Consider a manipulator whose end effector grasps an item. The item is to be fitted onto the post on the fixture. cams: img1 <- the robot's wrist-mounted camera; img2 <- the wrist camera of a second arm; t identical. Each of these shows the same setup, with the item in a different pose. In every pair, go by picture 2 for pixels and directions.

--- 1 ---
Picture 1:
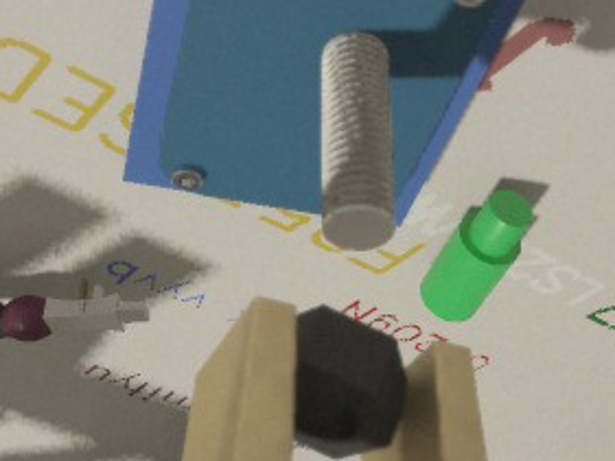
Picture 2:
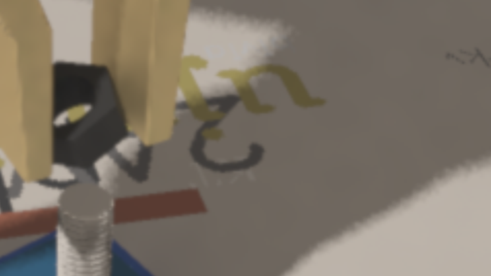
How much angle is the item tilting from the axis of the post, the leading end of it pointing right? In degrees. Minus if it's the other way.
18

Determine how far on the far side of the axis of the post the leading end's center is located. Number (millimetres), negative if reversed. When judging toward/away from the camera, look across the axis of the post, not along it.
-2

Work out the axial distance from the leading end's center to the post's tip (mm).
18 mm

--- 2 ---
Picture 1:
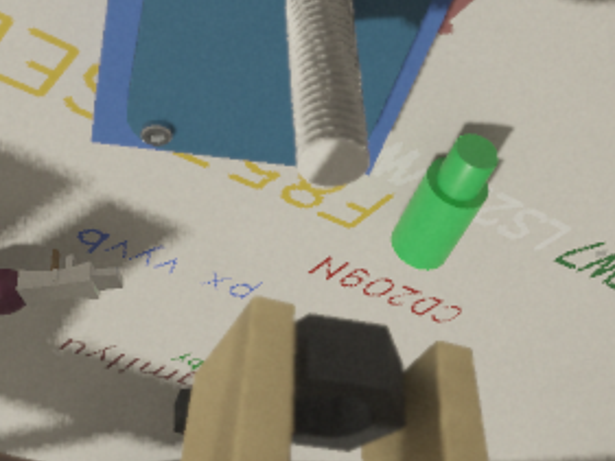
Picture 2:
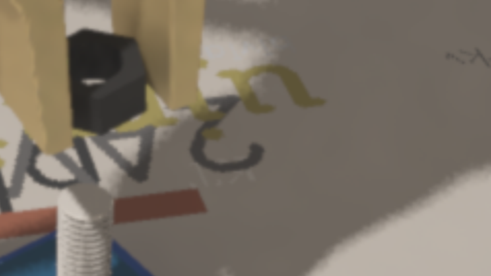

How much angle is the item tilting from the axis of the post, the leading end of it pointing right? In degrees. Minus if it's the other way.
4

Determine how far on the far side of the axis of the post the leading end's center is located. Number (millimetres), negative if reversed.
-4

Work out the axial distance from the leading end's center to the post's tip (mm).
26 mm
